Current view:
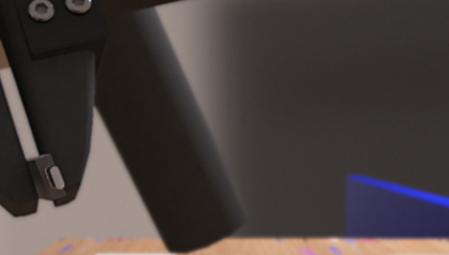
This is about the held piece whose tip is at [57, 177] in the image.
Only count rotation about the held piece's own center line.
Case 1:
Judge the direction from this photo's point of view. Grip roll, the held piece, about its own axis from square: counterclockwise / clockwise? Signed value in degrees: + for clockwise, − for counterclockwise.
-6
